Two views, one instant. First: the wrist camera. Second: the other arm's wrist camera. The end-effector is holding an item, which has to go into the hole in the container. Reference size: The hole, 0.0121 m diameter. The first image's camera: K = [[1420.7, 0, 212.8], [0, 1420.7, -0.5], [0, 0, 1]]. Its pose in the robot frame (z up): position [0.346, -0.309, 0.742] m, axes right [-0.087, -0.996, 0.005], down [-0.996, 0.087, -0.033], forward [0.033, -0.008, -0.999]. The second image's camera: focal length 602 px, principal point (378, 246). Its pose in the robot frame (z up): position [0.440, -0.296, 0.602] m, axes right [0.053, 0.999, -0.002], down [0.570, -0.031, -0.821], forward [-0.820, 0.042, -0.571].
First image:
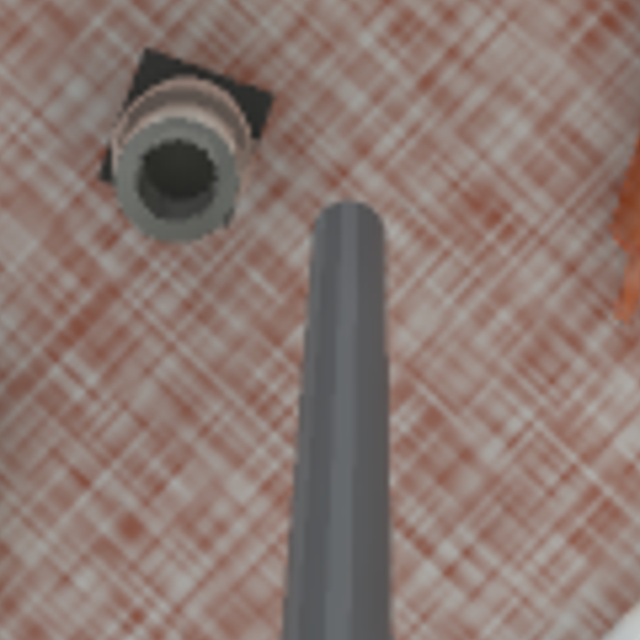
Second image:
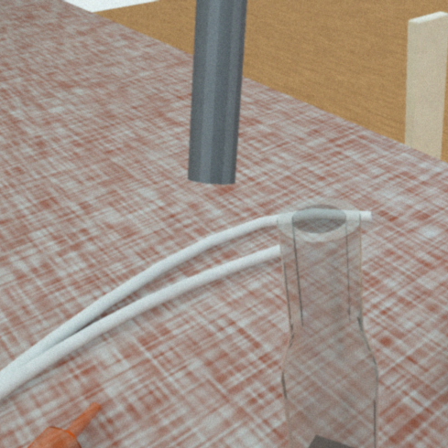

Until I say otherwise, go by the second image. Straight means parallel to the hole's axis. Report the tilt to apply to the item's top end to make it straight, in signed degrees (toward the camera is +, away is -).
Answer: +20°

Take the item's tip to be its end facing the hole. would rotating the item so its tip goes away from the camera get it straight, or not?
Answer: yes

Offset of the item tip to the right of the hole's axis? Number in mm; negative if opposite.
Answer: -22.5

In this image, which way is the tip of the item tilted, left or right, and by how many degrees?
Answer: Left, 11 degrees

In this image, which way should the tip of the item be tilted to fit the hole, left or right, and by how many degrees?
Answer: Right, 11 degrees

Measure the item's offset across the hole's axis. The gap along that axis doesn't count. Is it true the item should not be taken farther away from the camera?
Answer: Yes

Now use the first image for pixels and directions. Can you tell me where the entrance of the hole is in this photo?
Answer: (176, 180)

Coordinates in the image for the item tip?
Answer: (349, 233)

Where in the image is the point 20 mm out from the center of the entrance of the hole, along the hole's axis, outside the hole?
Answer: (173, 194)

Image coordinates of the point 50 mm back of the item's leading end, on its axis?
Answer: (342, 454)

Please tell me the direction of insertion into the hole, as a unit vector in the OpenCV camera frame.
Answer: [0.00, 0.03, 1.00]

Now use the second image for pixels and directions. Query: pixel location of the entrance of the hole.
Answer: (319, 218)

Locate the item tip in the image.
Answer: (211, 180)

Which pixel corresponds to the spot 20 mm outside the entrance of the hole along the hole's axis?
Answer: (313, 134)

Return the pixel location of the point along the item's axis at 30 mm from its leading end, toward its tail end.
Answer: (219, 42)

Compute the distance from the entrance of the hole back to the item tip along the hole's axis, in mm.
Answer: 5.2 mm

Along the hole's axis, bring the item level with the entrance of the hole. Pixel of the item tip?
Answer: (215, 200)

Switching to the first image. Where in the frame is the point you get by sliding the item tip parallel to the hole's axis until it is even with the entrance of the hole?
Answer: (345, 228)

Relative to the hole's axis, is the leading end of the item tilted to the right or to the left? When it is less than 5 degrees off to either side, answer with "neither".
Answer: right

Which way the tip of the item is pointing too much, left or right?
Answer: It points too much to the right.
